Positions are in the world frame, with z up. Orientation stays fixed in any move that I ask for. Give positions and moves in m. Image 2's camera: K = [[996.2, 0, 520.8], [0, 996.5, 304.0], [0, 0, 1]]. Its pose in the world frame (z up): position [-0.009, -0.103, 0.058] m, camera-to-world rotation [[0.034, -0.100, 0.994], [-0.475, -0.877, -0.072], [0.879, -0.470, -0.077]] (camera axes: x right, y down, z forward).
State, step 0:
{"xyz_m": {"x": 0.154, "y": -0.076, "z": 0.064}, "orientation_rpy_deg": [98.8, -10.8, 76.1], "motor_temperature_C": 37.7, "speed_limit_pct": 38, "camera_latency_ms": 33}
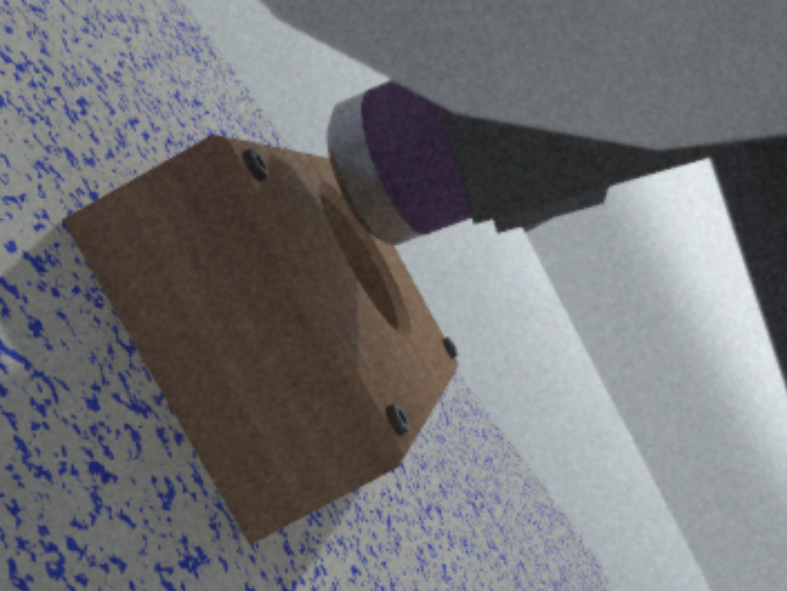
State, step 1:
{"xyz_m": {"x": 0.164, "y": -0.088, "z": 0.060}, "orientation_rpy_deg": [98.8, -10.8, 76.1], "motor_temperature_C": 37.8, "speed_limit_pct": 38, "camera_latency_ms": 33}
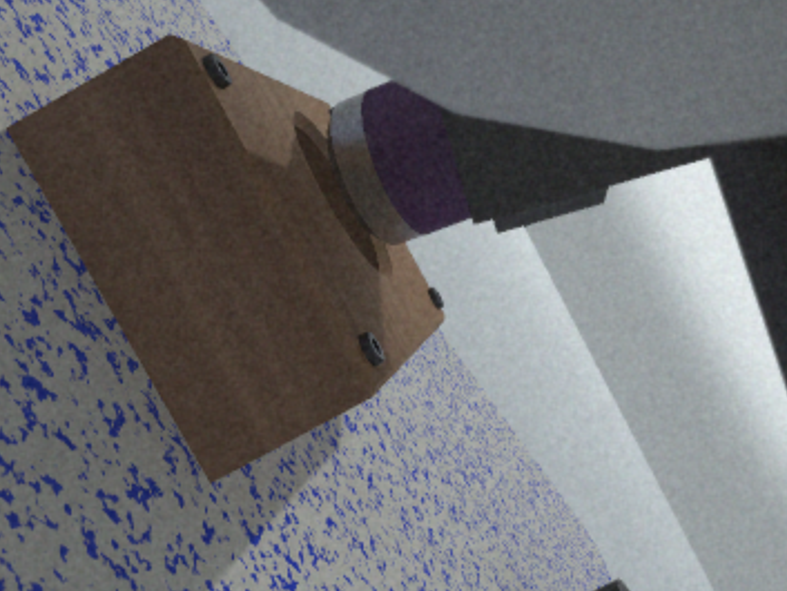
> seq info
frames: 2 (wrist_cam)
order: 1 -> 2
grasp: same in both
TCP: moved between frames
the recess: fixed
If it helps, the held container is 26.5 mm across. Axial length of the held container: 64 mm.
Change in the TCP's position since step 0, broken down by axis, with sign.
{"x": 0.010, "y": -0.012, "z": -0.004}
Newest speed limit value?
38%
